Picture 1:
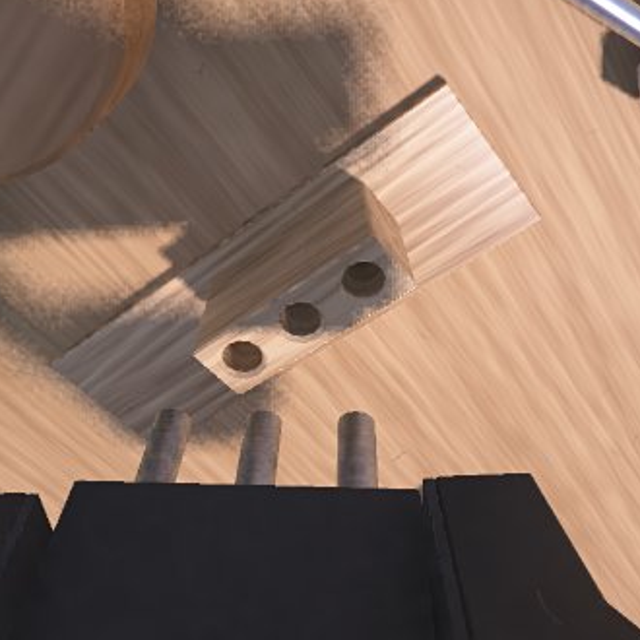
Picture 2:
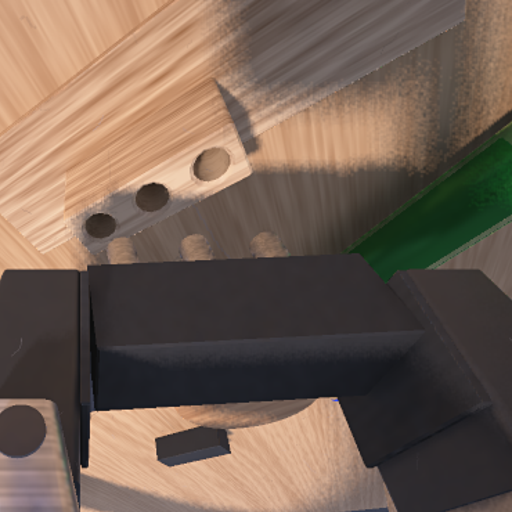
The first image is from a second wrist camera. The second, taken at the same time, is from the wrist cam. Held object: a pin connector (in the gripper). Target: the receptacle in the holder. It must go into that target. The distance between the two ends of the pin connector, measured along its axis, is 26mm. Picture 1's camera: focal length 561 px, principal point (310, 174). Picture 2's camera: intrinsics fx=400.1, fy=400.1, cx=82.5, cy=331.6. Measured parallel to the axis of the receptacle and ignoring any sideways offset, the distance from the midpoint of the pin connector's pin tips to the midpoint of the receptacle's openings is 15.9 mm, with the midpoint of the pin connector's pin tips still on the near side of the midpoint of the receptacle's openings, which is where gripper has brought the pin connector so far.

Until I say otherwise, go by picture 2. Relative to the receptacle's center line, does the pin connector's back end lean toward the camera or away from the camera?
Toward
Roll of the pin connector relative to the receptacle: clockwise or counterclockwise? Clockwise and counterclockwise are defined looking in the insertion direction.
Clockwise
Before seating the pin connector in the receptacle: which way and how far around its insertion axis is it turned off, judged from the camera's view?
clockwise 35°
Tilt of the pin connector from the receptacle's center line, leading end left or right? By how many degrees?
6° left
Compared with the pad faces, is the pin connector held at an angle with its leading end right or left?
Left
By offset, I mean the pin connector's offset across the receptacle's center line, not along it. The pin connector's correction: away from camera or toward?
Away from the camera.
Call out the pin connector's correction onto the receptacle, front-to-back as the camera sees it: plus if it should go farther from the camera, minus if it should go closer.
+0.8 mm
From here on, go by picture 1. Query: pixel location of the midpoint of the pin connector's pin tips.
(263, 421)
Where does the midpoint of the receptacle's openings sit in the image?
(300, 322)
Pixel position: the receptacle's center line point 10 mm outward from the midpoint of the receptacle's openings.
(299, 371)
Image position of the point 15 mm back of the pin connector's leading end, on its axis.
(245, 547)
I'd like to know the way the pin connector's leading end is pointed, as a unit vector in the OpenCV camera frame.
[0.06, -0.53, 0.85]
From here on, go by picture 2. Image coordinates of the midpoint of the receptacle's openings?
(152, 200)
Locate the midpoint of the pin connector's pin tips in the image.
(192, 246)
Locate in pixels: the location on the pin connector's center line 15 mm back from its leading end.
(219, 309)
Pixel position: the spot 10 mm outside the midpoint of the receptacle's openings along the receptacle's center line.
(158, 234)
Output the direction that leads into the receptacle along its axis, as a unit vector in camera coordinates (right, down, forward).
[0.00, -0.81, 0.59]
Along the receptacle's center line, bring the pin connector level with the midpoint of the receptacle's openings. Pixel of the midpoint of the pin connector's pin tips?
(179, 189)
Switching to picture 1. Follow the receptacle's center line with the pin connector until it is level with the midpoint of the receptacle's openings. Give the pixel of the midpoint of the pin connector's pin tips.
(271, 336)
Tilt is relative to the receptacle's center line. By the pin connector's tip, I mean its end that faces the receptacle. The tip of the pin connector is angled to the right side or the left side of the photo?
It is angled to the right side.
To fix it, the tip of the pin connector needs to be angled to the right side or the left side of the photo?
It needs to be angled to the left side.
